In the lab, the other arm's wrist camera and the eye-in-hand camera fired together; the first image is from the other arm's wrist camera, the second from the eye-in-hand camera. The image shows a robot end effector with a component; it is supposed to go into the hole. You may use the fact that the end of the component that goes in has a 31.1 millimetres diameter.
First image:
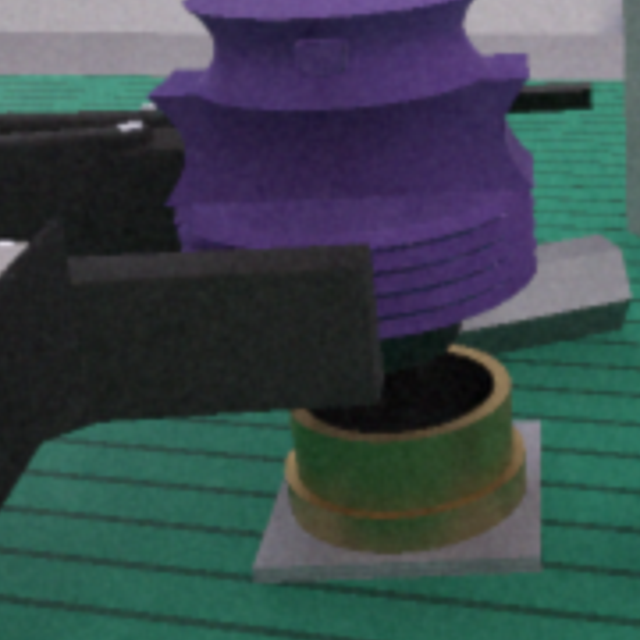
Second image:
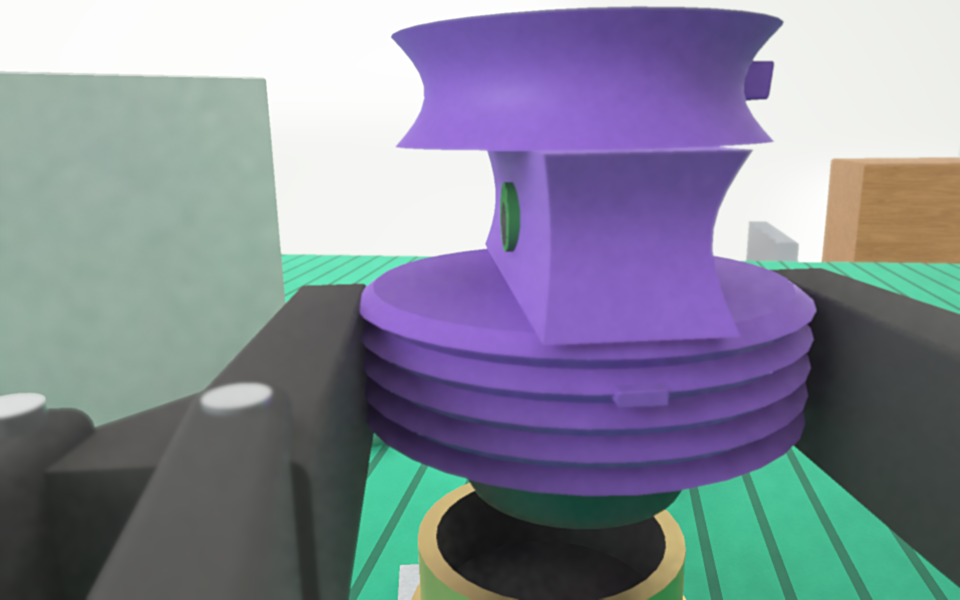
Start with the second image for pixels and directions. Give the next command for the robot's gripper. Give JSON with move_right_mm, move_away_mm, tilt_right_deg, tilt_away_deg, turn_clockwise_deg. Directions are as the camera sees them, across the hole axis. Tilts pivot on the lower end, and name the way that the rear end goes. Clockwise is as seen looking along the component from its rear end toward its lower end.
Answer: {"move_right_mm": -3.4, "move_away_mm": 2.9, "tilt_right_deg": 0, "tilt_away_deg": 0, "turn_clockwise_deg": 0}
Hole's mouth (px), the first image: [399, 388]
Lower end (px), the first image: [372, 337]
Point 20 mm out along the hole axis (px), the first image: [389, 283]
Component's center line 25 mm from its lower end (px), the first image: [357, 198]
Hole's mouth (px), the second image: [549, 531]
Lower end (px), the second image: [573, 472]
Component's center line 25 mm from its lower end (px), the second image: [575, 301]
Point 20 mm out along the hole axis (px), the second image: [550, 405]
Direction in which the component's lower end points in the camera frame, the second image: [0.02, 0.97, 0.24]
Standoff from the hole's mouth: 11 mm
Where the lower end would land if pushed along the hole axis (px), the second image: [572, 543]
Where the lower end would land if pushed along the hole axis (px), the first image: [378, 396]
